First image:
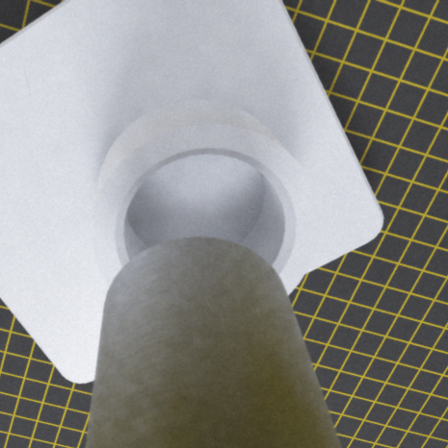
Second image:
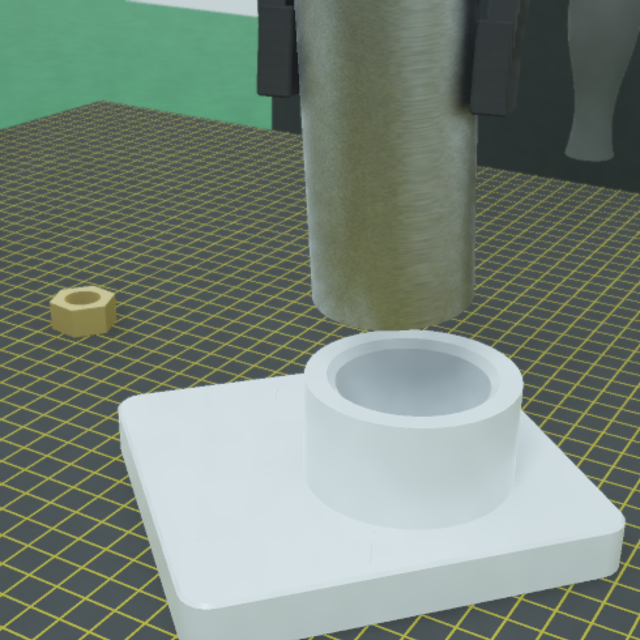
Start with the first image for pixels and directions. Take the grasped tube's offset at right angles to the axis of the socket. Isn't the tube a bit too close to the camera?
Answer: No
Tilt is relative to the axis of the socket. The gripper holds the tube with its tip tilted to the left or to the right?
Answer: The tip is tilted to the right.
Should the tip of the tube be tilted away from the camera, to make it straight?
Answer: Yes
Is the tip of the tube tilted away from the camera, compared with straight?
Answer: No
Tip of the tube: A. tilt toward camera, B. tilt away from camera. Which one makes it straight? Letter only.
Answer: B
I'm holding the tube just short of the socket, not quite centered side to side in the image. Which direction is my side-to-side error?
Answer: Leftward.
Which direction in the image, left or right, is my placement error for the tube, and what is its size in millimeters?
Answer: Left, 6.2 mm
